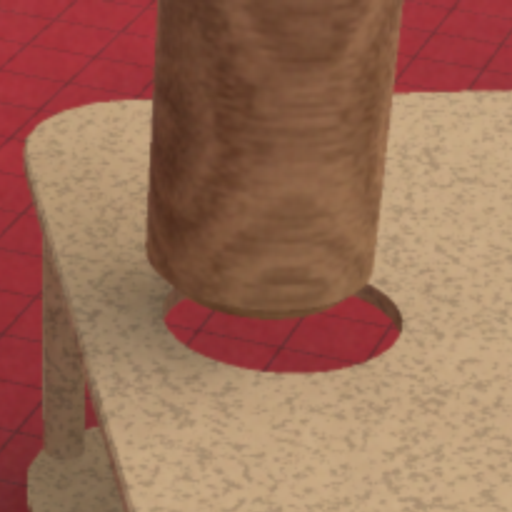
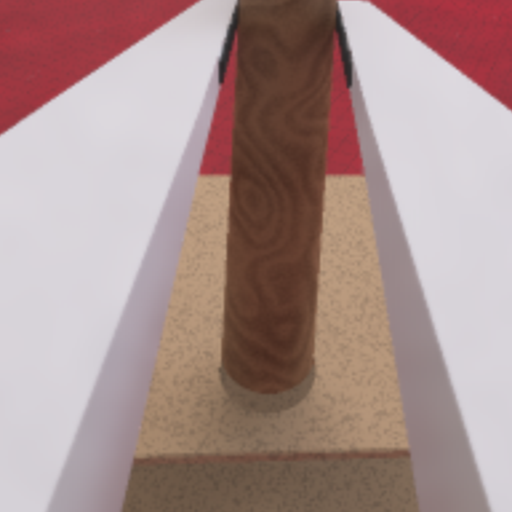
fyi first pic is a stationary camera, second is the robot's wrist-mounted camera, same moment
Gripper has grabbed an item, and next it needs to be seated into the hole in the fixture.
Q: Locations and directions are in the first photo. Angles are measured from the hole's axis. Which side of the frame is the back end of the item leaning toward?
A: Right

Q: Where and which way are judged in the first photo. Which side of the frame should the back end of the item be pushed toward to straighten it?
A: Left

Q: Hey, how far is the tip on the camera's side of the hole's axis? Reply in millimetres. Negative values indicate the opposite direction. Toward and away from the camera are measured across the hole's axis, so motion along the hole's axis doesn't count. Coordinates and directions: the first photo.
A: 0.3
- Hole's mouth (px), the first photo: x=282, y=315
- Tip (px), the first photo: x=258, y=273
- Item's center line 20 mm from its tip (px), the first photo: x=274, y=76
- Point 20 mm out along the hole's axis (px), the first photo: x=293, y=121
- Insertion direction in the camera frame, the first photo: [-0.06, 0.78, 0.63]
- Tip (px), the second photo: x=267, y=359
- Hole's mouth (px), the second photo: x=267, y=367
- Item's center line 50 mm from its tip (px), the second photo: x=278, y=160
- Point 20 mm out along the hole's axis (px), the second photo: x=270, y=292
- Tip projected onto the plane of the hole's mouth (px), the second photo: x=266, y=376
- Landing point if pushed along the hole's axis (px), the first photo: x=256, y=315
